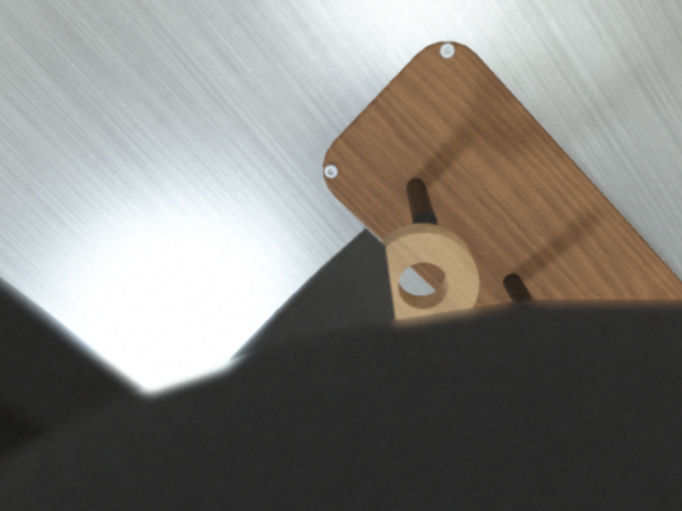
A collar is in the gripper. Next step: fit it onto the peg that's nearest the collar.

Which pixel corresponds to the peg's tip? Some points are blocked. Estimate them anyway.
[425, 223]
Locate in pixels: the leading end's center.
[421, 273]
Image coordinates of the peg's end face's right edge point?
[437, 220]
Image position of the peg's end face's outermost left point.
[413, 226]
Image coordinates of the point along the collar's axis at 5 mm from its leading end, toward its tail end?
[422, 282]
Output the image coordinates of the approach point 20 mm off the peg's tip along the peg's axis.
[432, 251]
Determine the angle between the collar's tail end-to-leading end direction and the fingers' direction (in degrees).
1
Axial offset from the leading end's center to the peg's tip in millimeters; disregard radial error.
11.7 mm
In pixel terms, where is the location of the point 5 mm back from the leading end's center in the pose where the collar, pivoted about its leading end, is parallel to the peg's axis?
[422, 282]
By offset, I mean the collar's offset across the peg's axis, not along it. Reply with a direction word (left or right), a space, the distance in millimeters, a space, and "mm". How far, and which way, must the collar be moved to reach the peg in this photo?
right 3.4 mm
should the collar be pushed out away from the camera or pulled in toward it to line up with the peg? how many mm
pulled in toward the camera, 7.7 mm
